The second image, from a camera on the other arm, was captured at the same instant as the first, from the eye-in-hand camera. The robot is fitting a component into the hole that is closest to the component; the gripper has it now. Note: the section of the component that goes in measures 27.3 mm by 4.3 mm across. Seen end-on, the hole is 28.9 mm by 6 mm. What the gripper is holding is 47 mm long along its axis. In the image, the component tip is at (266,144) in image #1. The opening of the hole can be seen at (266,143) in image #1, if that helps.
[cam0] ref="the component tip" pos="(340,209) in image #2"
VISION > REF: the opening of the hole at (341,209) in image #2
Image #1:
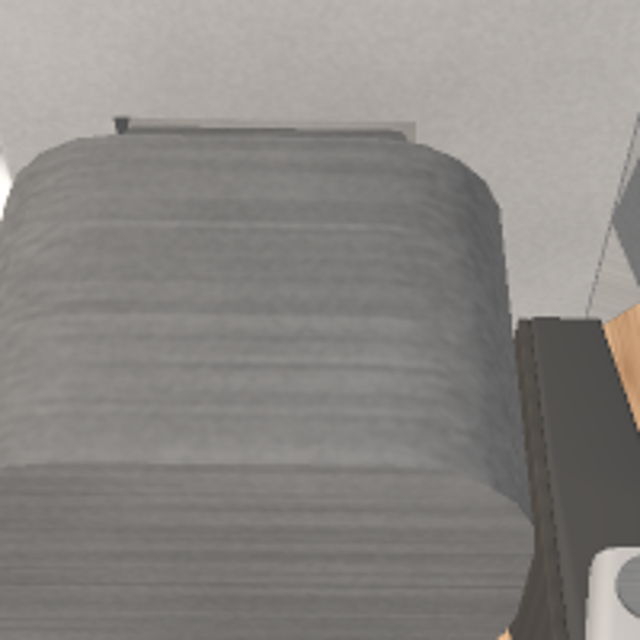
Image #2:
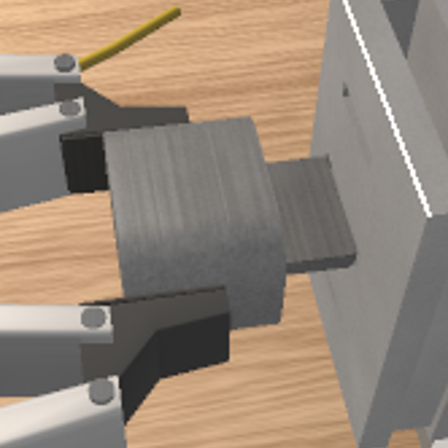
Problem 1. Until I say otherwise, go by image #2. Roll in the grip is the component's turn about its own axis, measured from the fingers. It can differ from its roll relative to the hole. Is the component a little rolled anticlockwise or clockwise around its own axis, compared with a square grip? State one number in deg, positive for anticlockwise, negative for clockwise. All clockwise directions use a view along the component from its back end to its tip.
0.0
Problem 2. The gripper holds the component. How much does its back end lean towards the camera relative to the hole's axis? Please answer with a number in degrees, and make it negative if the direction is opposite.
0.0
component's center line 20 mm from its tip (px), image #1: (256,299)
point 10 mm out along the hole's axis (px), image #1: (261,216)
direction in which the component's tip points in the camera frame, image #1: [-0.01, -0.78, 0.62]
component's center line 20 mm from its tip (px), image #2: (246,220)
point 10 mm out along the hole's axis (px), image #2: (294,215)
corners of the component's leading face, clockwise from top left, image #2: (326,158), (357,251), (354,263), (324,171)
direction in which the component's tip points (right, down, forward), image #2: [0.99, -0.12, 0.10]
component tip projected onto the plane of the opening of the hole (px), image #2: (341,209)
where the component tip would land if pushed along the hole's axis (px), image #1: (266,143)
